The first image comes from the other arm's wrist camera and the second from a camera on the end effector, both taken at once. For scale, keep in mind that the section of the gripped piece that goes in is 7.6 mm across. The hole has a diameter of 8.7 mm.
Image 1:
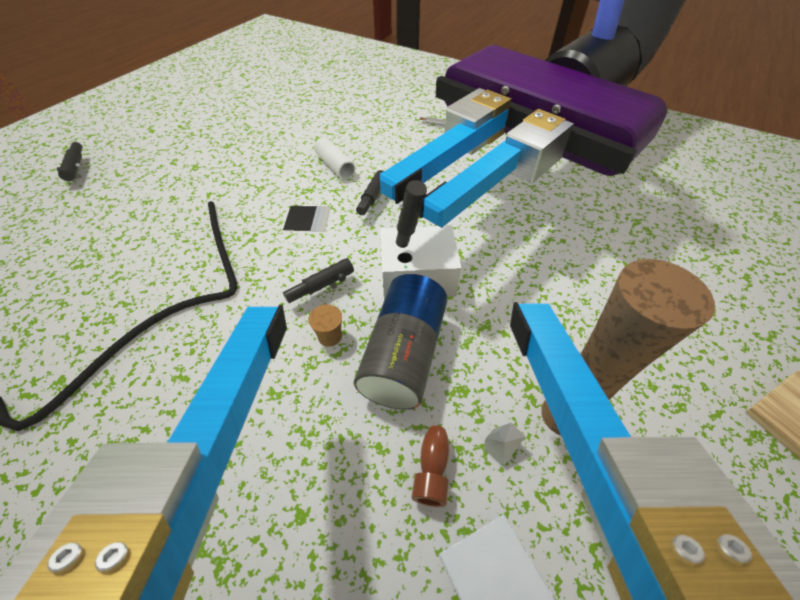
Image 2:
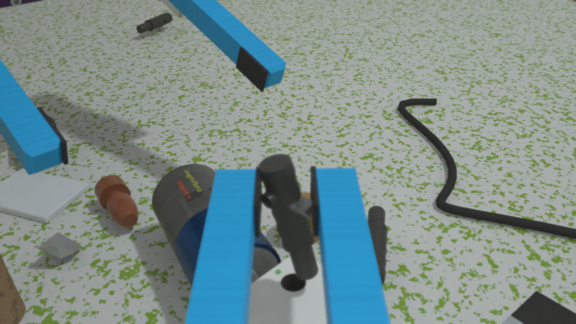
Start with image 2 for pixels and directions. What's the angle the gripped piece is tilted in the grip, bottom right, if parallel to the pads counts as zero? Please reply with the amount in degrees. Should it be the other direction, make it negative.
13
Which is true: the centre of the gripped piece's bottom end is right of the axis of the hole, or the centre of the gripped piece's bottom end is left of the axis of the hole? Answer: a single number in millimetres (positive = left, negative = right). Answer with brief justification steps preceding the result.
Bottom at (307, 272), hole at (293, 282)
Gap along the axis ≈ 6.9 mm
Pushed straight in, it lands at (307, 287)
Its miss has a component of 13.6 px right
Scale that way ≈ 2.99 px/mm
Offset = 13.6 / 2.99 = 4.5 mm
=> -4.5
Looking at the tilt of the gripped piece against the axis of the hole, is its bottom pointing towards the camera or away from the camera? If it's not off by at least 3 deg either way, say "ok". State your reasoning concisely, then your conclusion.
If it were straight, the gripped piece would be seen about 47° from end-on
It's seen about 48° from end-on
Its top leans 48 - 47 = 1° away from the camera, so its bottom points towards the camera
=> ok
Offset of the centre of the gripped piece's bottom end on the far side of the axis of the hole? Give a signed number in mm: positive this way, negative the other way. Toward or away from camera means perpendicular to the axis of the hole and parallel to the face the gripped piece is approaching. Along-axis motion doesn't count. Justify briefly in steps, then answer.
Image 2: bottom at (307, 272), hole at (293, 282)
Image 1: bottom at (402, 242), hole at (404, 257)
Let g be the gap along the axis, d the offset away from image 2's camera, and s the offset to the right in image 2
s ≈ 4.6 mm
In image 2 it looks 3.2 mm out along the axis: 0.72 g + 0.7 d - 0.01 s = 3.2
In image 1 it looks 8.3 mm out along the axis: 0.7 g - 0.52 d + 0.49 s = 8.3
Solving: g = 6.8 mm, d = -2.4 mm
=> -2.4
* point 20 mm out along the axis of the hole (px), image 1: (405, 231)
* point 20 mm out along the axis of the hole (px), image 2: (293, 236)
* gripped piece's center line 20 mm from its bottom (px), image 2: (293, 224)
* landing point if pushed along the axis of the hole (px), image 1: (402, 251)
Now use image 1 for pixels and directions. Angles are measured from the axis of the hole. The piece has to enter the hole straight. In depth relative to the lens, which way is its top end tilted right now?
Toward the lens
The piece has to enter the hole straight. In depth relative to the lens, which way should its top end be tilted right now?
Away from the lens
